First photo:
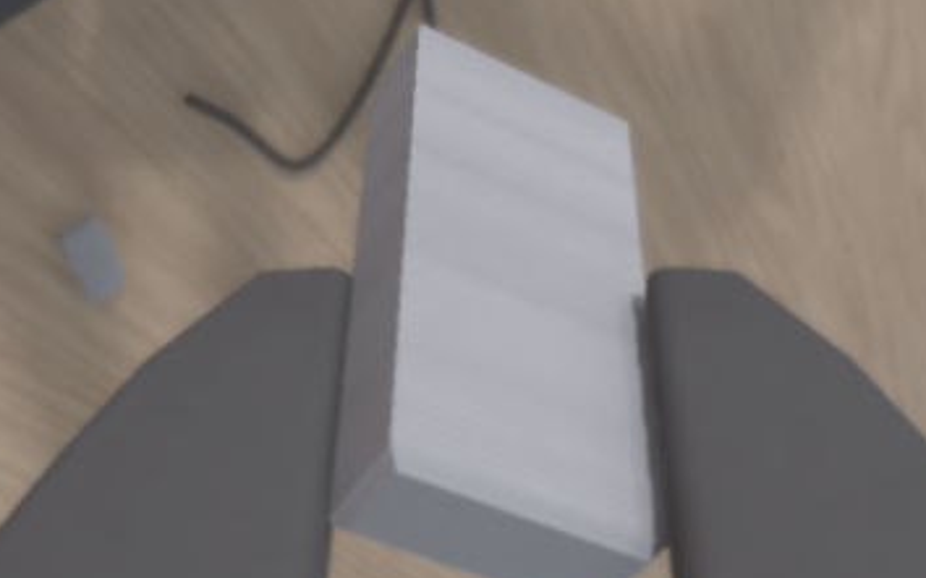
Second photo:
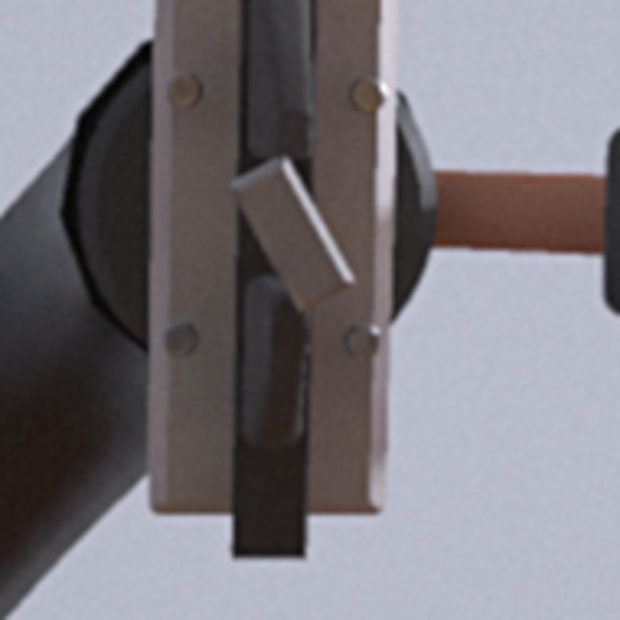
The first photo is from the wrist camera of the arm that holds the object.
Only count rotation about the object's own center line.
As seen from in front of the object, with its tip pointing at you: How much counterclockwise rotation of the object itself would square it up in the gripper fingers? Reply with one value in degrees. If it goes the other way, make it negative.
-30

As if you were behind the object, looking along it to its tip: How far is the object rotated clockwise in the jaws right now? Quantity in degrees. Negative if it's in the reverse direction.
+30

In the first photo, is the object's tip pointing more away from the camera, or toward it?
Away

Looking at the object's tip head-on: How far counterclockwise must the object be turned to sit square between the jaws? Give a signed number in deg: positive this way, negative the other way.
-30
